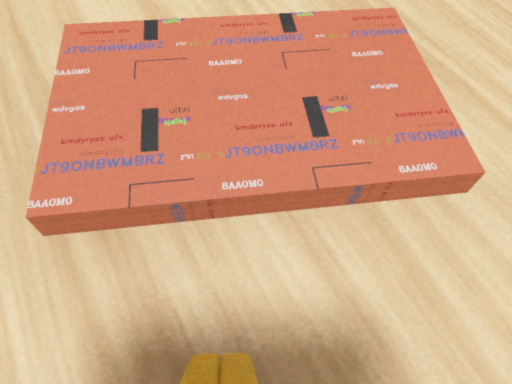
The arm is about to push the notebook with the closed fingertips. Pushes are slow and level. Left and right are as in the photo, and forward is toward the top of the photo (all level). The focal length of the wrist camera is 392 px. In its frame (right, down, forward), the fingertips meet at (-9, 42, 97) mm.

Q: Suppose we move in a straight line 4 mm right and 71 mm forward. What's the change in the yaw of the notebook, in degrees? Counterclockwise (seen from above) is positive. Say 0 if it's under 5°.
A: 0
